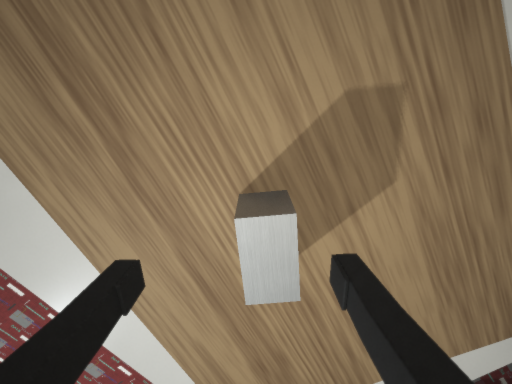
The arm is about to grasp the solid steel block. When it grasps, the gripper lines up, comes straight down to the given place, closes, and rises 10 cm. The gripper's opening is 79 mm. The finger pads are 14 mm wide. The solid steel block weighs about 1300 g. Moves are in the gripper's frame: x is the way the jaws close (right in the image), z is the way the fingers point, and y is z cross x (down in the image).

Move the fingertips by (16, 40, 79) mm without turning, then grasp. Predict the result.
It's held firmly, and lifts cleanly.

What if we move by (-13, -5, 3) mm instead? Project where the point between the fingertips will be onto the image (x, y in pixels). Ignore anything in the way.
(206, 257)

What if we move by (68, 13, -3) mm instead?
(396, 296)

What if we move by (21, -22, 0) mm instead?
(285, 221)

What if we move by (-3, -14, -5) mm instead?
(225, 246)

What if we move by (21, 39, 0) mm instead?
(285, 338)

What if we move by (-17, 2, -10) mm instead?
(191, 292)

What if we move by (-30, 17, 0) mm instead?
(172, 303)

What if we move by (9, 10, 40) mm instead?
(257, 242)
